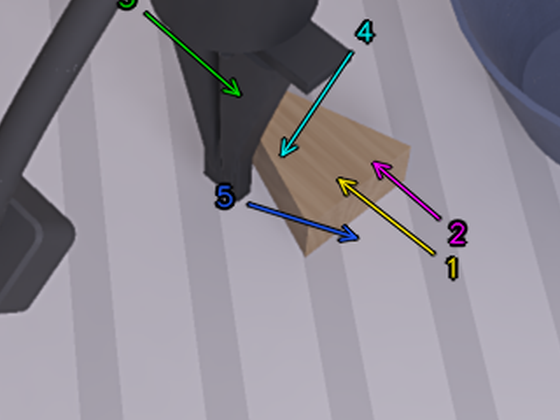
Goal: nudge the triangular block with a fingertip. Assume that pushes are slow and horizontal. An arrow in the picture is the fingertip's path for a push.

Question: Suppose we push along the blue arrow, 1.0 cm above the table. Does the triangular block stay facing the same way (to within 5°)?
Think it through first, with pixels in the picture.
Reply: The push goes from [248, 204] to [355, 237].
In the picture, it goes mostly right.
The center of mass is at [308, 158].
The push's line passes below the center of mass.
Pushing right, below the center of mass, turns it counterclockwise.
Answer: No.
